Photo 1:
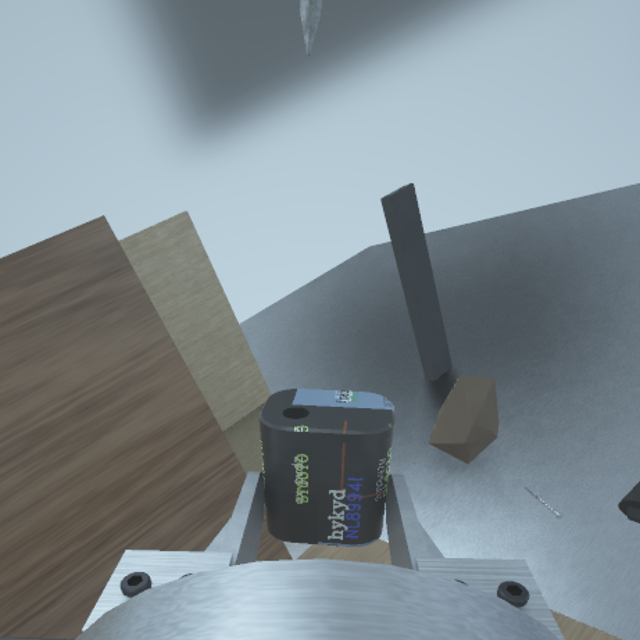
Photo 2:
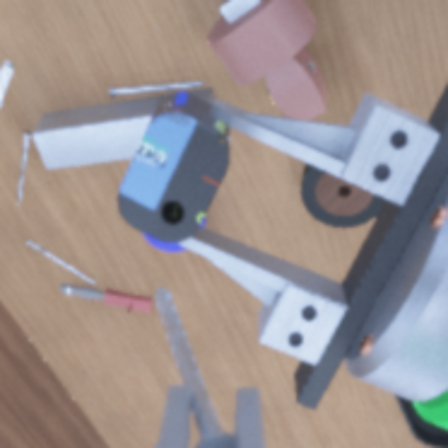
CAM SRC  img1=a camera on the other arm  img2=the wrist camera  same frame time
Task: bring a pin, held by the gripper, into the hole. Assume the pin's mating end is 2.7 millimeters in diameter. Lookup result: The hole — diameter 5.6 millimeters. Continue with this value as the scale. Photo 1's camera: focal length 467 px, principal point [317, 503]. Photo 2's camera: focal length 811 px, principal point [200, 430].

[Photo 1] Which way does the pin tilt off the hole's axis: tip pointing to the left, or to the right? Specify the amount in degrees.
Left, 4 deg
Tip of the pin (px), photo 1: [308, 55]
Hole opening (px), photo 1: [295, 412]
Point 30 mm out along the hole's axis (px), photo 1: [292, 248]
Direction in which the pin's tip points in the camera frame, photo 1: [-0.09, 0.68, 0.73]
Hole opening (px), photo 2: [172, 212]
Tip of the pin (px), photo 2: [159, 287]
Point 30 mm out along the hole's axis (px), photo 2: [163, 256]
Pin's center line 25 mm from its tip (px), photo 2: [180, 348]
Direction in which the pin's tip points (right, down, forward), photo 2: [-0.17, -0.50, 0.85]
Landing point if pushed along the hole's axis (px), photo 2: [177, 201]
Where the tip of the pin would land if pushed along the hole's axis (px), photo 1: [309, 413]
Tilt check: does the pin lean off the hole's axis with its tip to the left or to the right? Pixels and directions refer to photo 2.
Left
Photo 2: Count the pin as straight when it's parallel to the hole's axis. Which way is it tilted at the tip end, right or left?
left
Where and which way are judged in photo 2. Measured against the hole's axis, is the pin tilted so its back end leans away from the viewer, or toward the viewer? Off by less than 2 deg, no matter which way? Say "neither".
Toward
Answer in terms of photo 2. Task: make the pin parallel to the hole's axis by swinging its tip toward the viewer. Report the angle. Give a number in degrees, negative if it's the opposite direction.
+3
